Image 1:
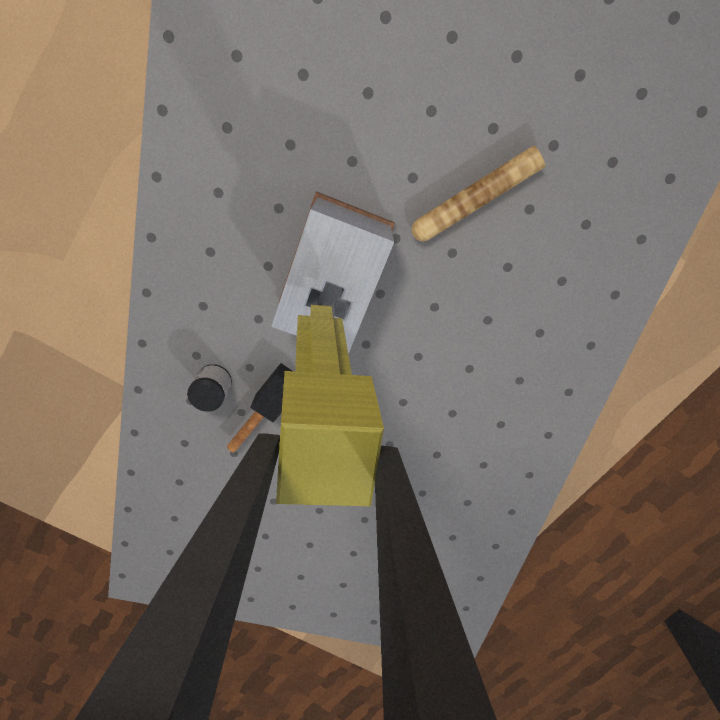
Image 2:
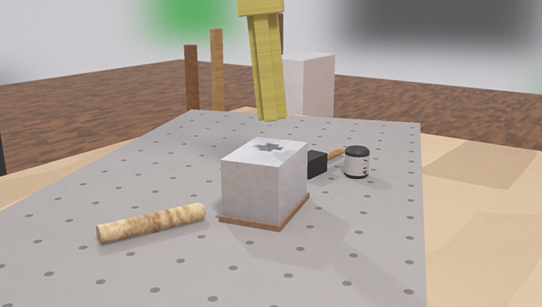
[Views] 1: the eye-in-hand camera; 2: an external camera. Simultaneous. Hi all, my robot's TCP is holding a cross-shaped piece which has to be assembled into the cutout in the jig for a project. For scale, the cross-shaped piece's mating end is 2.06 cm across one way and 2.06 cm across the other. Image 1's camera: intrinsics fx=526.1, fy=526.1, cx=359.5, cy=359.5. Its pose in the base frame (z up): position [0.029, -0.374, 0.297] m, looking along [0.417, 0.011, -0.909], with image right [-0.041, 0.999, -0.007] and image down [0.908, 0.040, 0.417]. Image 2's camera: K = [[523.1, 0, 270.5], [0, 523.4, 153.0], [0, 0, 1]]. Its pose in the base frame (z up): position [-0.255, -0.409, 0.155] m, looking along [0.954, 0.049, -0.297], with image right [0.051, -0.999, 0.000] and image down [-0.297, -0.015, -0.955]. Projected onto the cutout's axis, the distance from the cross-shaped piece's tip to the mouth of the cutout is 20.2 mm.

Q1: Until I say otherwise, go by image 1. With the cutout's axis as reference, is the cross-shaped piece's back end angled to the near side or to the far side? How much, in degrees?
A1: 0.9° to the far side
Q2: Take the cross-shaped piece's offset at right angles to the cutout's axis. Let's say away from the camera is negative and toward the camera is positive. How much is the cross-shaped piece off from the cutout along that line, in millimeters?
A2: -3.8 mm
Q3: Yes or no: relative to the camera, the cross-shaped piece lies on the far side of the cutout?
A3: Yes
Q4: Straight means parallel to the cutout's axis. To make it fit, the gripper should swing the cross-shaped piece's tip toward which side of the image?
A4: Right
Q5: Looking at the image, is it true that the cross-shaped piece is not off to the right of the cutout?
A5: Yes
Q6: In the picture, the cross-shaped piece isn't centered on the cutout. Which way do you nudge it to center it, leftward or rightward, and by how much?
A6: Rightward, 2.2 mm
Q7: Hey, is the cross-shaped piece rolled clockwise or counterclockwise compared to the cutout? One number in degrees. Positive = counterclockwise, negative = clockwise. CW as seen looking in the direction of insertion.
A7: +14.2
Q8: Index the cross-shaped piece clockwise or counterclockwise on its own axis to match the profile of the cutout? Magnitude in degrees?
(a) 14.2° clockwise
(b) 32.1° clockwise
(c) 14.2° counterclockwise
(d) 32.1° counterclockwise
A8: a
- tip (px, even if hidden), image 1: x=319, y=325
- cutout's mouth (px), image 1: x=328, y=304
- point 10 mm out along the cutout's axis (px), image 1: x=326, y=311
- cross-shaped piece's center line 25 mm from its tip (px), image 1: x=320, y=348
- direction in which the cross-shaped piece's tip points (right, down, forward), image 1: [-0.09, -0.45, 0.89]
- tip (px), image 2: x=272, y=118
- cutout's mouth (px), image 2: x=268, y=146
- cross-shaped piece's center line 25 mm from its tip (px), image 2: x=269, y=84
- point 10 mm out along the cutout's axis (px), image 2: x=268, y=133
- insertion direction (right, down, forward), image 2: [0.00, 0.95, 0.30]
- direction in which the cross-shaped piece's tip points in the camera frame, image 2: [0.10, 0.96, 0.26]
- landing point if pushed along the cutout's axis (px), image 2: x=272, y=145
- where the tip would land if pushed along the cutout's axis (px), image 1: x=322, y=310
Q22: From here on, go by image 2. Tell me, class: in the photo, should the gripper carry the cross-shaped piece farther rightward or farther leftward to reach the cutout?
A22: It should carry it farther leftward.
